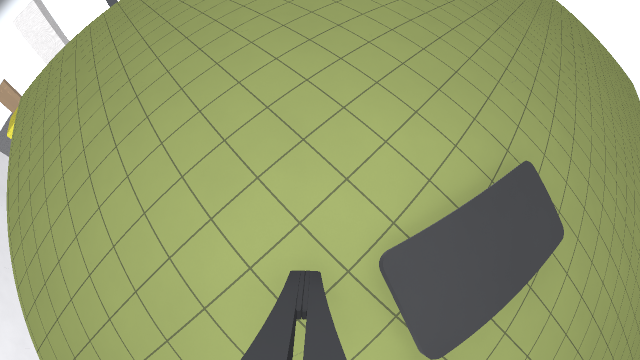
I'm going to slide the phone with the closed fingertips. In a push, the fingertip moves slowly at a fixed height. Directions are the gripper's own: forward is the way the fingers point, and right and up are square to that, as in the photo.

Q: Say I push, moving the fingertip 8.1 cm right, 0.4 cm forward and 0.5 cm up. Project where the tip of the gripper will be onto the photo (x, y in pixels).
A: [457, 255]

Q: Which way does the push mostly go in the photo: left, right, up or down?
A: right

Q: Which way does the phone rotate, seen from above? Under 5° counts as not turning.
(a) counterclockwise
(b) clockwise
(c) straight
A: c

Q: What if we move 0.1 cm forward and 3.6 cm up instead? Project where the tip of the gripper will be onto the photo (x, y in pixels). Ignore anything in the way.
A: [305, 204]
